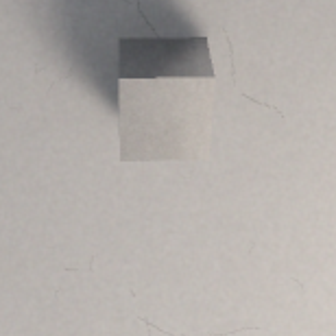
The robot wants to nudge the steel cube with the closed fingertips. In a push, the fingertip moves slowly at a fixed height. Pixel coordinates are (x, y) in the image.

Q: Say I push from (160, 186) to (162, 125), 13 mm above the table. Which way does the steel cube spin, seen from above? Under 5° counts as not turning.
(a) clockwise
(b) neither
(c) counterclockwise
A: b
